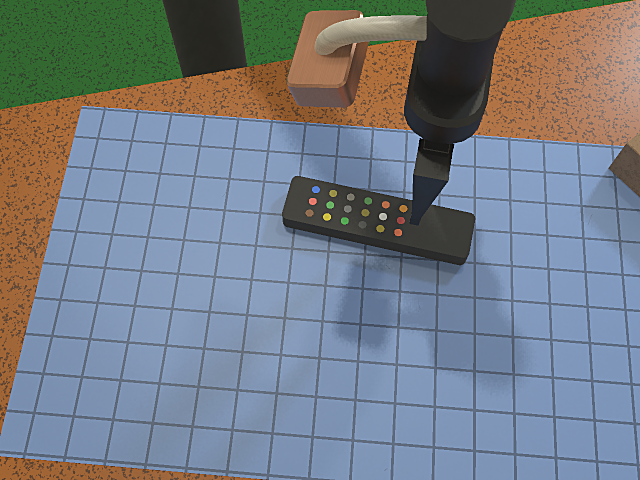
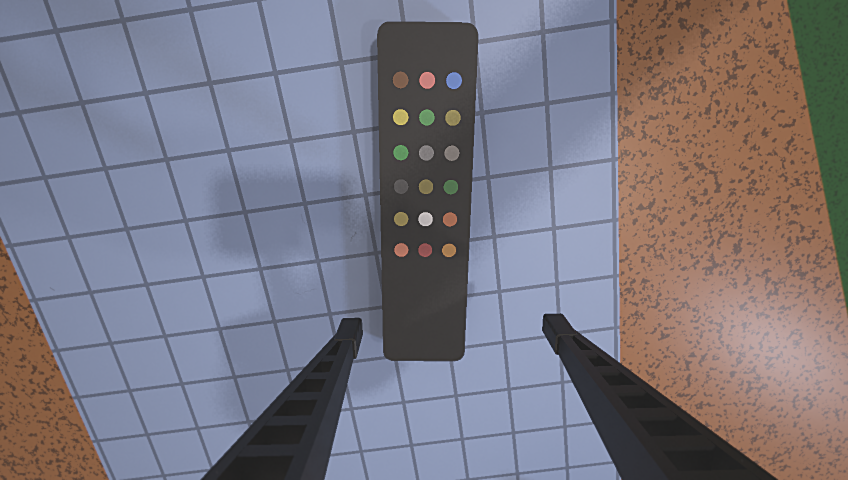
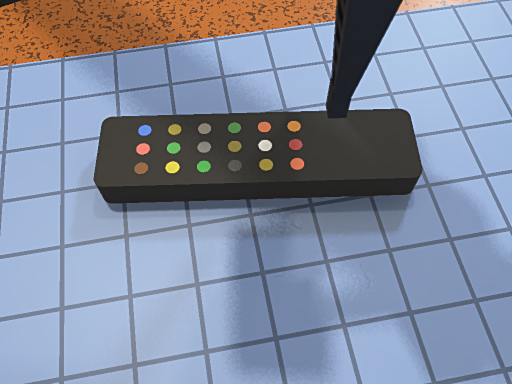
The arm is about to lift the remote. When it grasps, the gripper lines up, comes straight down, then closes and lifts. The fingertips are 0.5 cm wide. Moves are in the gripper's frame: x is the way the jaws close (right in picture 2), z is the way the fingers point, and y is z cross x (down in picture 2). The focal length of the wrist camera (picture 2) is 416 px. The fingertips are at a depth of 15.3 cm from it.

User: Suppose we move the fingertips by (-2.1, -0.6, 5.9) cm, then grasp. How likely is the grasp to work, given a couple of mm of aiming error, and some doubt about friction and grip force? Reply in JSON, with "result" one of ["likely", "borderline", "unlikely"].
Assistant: {"result": "unlikely"}

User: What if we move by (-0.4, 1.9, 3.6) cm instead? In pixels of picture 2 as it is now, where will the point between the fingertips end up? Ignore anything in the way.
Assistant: (438, 325)

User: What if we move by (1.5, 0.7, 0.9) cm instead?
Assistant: (489, 328)

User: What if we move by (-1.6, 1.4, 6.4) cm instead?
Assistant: (412, 290)

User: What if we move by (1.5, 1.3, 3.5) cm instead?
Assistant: (479, 313)

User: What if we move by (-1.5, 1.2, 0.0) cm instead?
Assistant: (413, 353)

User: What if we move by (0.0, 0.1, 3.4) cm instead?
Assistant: (446, 291)

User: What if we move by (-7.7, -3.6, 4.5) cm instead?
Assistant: (271, 208)
